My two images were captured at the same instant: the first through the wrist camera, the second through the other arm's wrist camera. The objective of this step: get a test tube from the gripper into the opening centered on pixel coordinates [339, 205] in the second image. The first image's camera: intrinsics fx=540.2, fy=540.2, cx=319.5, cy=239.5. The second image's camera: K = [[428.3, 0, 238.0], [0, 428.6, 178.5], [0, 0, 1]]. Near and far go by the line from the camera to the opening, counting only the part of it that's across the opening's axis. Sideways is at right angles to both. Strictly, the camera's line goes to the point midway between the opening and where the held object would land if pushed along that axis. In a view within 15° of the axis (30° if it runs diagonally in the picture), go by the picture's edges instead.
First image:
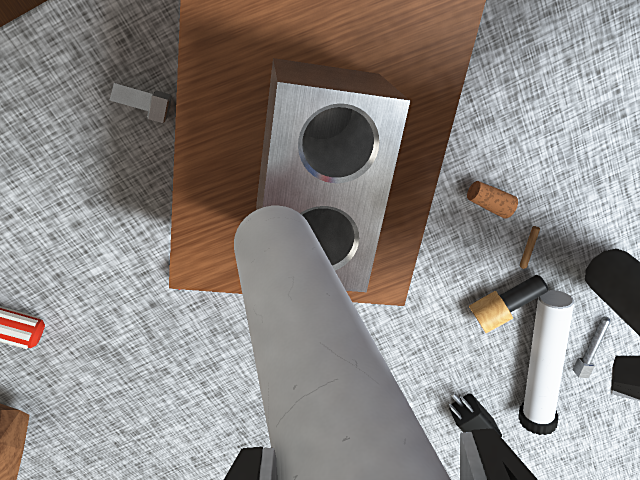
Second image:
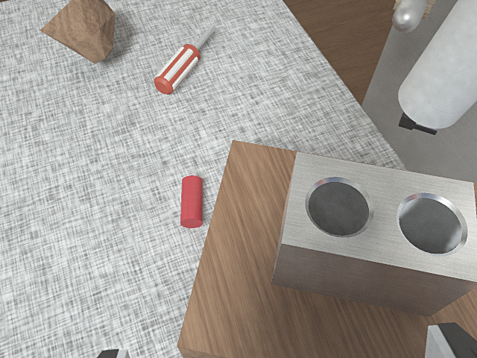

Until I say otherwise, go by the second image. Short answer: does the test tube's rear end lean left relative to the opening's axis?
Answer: No
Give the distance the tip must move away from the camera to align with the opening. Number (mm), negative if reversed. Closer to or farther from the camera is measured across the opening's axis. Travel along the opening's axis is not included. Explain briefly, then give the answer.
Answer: The second image: tip at (428, 102), opening at (339, 205)
The first image: tip at (273, 242), opening at (321, 240)
Let g be the gap along the axis, d the offset away from the second image's camera, and s the offset to the right in the second image
s ≈ 14.4 mm
In the second image it looks 57.6 mm out along the axis: 0.52 g + 0.86 d - 0.05 s = 57.6
In the first image it looks -3.5 mm out along the axis: 0.46 g - 0.58 d - 0.67 s = -3.5
Solving: g = 56.1 mm, d = 33.9 mm
So: -33.9
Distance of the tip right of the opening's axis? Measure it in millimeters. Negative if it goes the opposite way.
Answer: 14.4
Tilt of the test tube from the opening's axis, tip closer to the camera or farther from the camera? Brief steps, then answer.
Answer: Tip at (428, 102)
30 mm back along its center line: (466, 56)
If it were straight, that would be at (459, 48)
The difference has a component of 3.6 px closer to the camera
At about 1.73 px/mm, that's 3.6 / 1.73 = 2.1 mm
Its rear end leans asin(2.1 / 30) = 4° that way, so its tip points farther from the camera
So: Farther
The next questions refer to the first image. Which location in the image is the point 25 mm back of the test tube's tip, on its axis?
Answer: (284, 273)
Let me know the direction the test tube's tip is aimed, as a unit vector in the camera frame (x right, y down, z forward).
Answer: [-0.22, -0.38, 0.90]
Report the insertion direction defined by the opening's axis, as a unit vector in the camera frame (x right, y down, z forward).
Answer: [-0.11, -0.45, 0.89]
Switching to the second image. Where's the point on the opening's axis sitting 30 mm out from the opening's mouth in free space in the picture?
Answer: (353, 175)
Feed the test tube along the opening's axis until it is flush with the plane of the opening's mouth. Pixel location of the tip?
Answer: (389, 171)
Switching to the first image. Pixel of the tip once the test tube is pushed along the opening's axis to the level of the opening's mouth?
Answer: (269, 185)
